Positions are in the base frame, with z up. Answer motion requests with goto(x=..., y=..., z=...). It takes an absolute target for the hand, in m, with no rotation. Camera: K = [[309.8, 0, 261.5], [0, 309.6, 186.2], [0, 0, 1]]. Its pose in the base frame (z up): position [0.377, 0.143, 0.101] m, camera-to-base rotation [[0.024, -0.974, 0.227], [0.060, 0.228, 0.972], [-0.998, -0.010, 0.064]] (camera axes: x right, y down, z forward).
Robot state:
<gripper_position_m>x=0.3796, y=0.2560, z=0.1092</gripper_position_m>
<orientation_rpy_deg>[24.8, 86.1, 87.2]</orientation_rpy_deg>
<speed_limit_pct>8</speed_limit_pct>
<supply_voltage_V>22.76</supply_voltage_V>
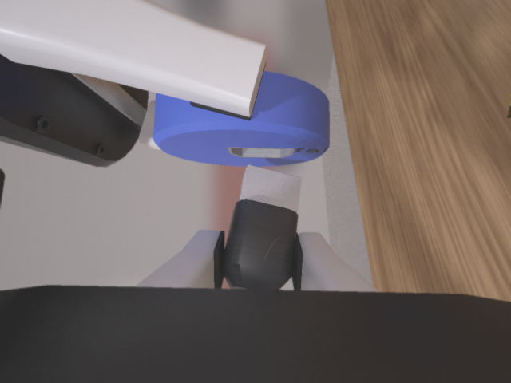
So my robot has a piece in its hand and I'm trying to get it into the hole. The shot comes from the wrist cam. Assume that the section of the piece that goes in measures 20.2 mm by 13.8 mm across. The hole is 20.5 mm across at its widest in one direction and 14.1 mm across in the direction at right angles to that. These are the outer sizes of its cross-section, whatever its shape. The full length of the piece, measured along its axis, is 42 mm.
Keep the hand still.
goto(x=0.3796, y=0.2560, z=0.1092)
